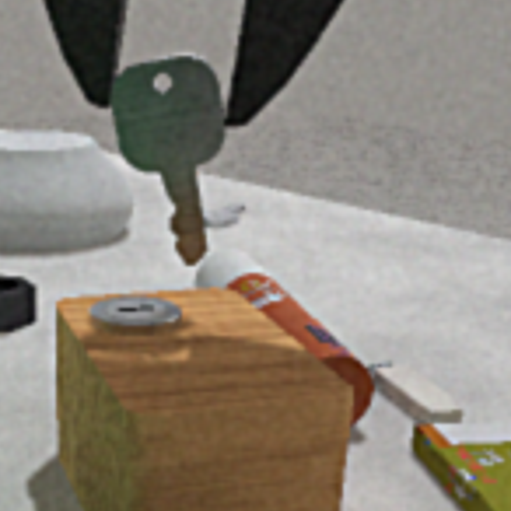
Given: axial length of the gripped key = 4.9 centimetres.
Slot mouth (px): (135,309)
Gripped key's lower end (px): (192,264)
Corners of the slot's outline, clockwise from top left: (116,308), (152,306), (155,309), (119,311)
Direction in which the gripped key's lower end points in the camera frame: [0.20, 0.87, 0.46]
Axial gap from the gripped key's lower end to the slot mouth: 10 mm
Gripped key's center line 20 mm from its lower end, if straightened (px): (195,181)
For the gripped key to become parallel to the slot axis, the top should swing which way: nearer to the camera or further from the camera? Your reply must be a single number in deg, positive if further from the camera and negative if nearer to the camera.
+4
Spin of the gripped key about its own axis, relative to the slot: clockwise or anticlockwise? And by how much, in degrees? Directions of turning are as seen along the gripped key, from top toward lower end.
Hard to tell from this view: somewhere between 34° clockwise and 12° anticlockwise. I'd look again from closer, or from another side.
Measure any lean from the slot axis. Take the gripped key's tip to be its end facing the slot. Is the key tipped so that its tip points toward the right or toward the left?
Its tip points toward the right.
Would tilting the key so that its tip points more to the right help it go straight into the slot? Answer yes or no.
no
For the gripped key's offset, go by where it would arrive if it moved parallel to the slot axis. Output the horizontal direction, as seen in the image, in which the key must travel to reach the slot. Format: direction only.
left
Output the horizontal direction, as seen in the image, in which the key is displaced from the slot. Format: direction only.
right
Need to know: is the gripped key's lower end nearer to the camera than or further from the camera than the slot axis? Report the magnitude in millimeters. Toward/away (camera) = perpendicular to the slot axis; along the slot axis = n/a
Hard to tell from this view: somewhere between 1 mm further and 13 mm further. A closer look or another angle would help.
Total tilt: 12°
